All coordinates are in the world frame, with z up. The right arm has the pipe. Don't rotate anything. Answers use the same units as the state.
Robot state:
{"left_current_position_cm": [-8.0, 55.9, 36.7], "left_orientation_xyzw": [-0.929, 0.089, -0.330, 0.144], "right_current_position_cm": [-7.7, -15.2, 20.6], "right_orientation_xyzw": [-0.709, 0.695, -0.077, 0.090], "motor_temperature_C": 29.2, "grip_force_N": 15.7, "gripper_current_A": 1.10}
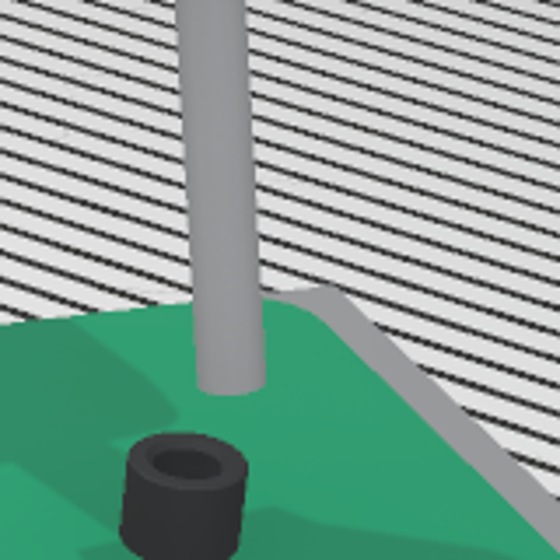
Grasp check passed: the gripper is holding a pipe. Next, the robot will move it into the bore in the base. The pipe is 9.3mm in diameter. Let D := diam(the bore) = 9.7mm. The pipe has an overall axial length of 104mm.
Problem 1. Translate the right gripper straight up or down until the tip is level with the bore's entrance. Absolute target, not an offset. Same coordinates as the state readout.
[-7.7, -15.2, 19.4]
